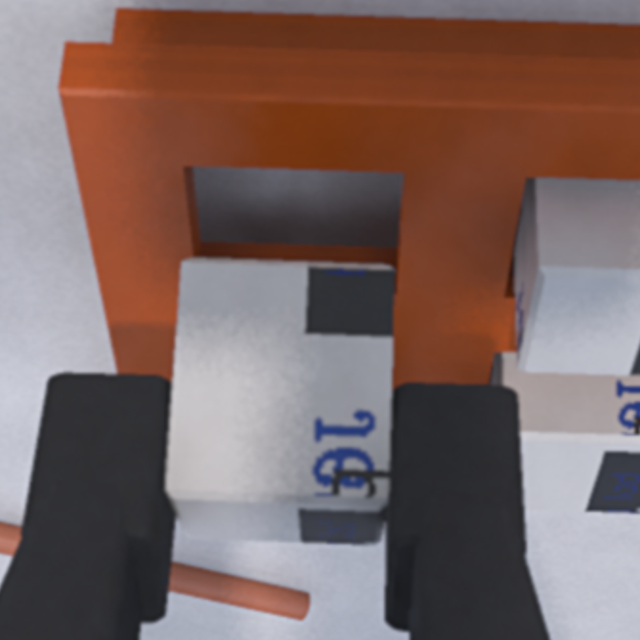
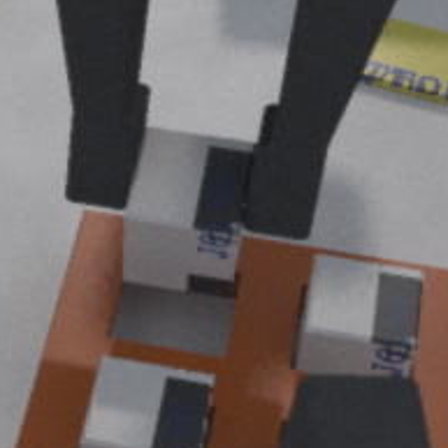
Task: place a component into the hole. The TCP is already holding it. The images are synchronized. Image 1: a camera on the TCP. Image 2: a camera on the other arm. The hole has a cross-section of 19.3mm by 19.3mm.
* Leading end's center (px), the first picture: [291, 294]
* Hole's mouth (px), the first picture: [295, 233]
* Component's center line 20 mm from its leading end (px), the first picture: [279, 522]
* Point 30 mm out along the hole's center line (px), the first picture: [279, 534]
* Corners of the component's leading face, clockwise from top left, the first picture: [189, 257], [387, 265], [382, 327], [204, 320]
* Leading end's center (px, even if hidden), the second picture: [185, 246]
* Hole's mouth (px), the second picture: [175, 304]
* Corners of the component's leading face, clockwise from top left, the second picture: [145, 197], [242, 213], [226, 296], [127, 280]
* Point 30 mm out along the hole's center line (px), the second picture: [192, 172]
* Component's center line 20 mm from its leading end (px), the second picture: [191, 178]
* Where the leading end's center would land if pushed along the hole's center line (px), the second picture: [180, 285]
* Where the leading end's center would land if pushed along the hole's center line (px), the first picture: [295, 205]
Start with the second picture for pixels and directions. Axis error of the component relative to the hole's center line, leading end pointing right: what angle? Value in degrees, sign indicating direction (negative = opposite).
1
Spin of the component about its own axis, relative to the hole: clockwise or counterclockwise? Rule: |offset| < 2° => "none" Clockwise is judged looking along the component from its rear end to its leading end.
none
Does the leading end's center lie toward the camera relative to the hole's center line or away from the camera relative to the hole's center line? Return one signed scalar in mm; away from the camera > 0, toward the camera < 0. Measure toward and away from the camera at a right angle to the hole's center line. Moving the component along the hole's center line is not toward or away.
4.4
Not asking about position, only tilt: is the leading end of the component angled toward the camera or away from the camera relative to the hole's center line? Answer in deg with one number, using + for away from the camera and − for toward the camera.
13
